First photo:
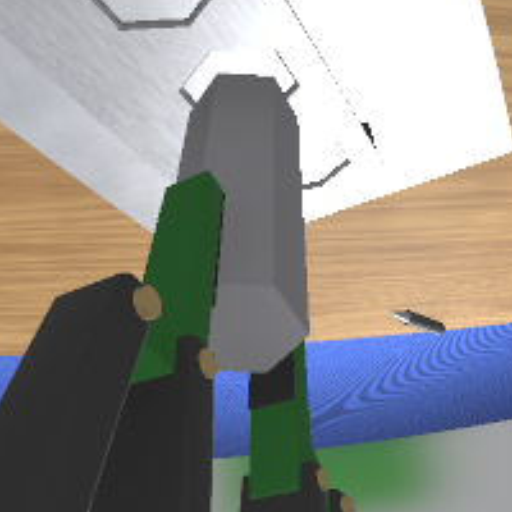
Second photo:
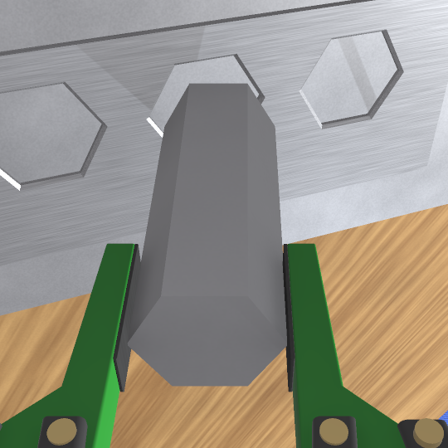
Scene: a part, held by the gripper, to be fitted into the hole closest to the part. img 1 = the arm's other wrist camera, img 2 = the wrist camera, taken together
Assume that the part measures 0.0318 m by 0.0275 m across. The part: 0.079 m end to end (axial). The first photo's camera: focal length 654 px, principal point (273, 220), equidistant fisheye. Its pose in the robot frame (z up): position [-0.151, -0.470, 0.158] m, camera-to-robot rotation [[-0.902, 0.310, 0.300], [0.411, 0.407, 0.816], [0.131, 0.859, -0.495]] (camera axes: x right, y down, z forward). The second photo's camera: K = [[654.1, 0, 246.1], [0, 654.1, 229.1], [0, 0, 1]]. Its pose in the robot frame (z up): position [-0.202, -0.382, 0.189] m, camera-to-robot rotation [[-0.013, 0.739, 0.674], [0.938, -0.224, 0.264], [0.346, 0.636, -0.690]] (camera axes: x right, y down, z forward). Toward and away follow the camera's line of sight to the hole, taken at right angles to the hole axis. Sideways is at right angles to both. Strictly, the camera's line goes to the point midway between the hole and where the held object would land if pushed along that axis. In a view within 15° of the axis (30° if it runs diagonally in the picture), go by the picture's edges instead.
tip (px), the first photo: (243, 115)
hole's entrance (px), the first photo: (239, 88)
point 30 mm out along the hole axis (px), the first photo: (251, 170)
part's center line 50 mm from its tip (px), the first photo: (236, 232)
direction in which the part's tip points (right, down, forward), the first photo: [0.00, -0.66, 0.75]
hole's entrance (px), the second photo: (207, 108)
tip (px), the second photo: (219, 126)
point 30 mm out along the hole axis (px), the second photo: (241, 165)
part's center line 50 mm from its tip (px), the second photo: (213, 243)
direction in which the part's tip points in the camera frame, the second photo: [0.00, -0.66, 0.75]
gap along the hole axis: 10.3 mm
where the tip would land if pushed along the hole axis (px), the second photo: (208, 108)
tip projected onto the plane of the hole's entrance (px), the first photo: (240, 89)

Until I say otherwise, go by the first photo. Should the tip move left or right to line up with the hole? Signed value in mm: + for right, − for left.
-0.1

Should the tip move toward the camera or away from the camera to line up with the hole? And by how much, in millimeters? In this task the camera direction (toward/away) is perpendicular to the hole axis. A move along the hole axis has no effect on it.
toward, 0.5 mm

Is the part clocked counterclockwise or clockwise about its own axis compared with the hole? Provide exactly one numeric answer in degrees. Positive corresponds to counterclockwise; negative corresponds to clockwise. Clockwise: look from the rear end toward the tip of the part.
1

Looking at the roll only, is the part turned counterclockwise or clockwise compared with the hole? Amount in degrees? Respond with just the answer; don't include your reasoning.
counterclockwise, 1°

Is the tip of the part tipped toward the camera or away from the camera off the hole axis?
away

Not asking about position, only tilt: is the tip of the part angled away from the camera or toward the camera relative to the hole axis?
away

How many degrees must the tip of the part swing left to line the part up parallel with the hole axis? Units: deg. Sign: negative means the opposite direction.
6

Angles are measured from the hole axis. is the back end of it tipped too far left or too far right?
left
